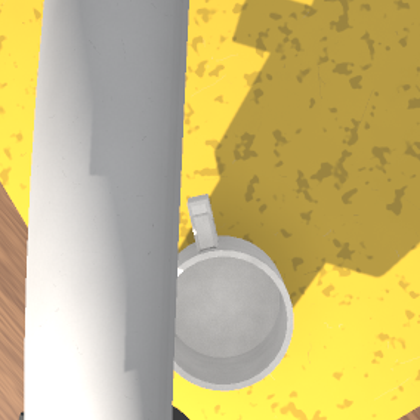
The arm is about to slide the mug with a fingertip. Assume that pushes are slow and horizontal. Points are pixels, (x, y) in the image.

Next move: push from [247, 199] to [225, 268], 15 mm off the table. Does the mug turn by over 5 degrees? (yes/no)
no
